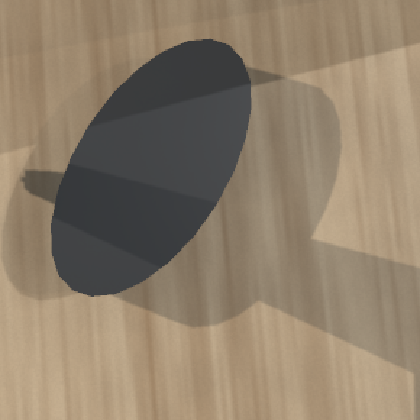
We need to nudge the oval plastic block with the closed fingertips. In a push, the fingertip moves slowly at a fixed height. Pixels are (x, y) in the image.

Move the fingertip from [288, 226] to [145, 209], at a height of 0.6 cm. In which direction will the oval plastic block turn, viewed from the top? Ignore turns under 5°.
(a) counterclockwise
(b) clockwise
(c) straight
b
